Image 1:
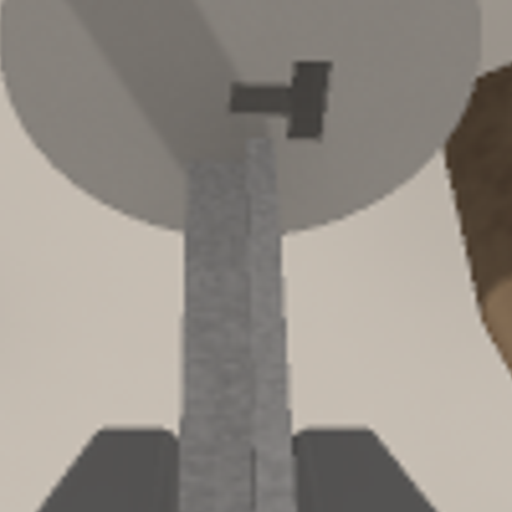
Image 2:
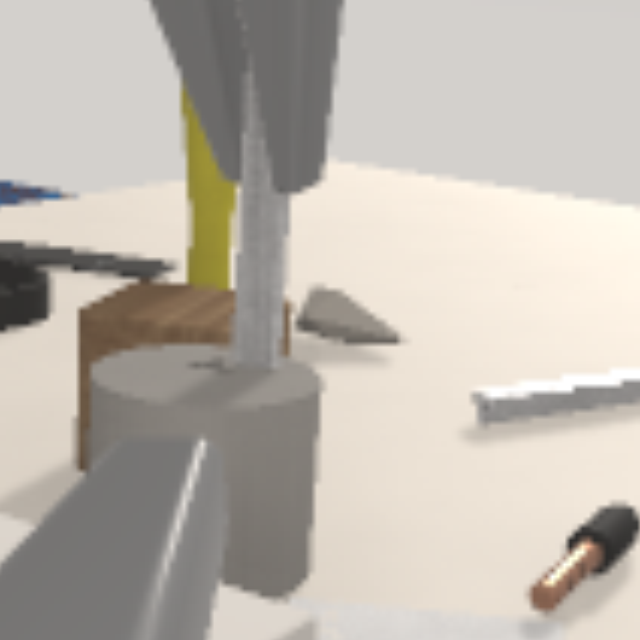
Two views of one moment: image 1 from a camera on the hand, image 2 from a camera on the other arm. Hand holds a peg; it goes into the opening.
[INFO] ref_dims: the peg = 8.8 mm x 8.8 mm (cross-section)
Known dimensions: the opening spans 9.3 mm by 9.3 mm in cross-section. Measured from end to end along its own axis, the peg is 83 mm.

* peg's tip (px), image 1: (230, 168)
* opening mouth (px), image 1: (278, 100)
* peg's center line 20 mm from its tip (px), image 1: (232, 302)
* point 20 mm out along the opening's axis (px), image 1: (287, 231)
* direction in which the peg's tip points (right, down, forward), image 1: [0.00, -0.73, 0.68]
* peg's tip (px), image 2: (261, 365)
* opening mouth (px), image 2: (215, 366)
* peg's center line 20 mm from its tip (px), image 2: (266, 272)
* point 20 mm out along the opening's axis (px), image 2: (220, 272)
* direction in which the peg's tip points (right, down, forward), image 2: [-0.08, 0.96, 0.25]
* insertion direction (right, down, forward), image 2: [-0.08, 0.96, 0.25]
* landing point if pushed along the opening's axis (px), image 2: (261, 365)
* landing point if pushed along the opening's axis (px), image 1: (230, 167)

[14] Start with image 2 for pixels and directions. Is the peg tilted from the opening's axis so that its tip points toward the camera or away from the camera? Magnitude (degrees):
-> 0°

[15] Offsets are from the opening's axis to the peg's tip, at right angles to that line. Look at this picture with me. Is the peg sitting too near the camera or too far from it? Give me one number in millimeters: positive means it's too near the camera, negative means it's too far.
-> -2.1 mm

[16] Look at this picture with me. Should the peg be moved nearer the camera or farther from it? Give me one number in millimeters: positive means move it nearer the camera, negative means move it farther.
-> +2.1 mm

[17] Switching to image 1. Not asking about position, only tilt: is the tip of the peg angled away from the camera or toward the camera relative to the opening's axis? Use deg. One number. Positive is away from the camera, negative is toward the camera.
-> 0

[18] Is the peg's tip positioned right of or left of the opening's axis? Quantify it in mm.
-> left, 5.2 mm

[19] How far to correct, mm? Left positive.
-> -5.2 mm
